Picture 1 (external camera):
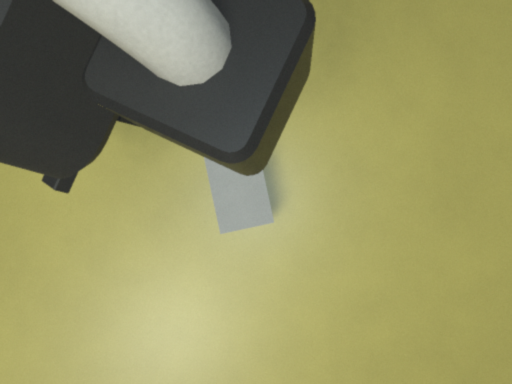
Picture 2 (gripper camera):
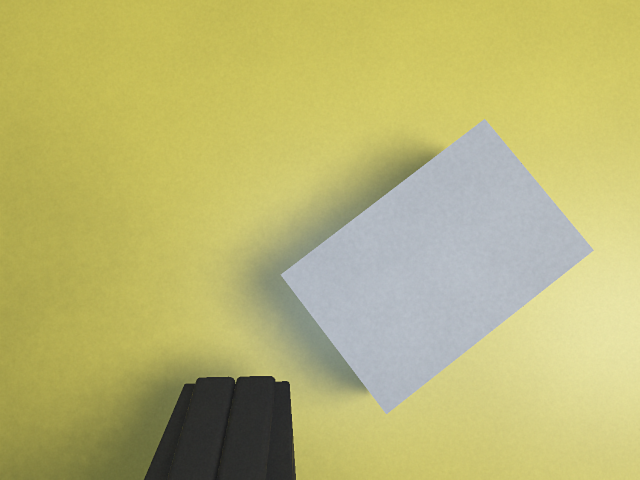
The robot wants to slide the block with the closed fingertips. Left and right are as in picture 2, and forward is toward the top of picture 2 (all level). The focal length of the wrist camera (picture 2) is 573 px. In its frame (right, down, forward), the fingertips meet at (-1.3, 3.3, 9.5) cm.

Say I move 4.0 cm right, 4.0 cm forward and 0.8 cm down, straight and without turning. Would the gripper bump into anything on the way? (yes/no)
yes
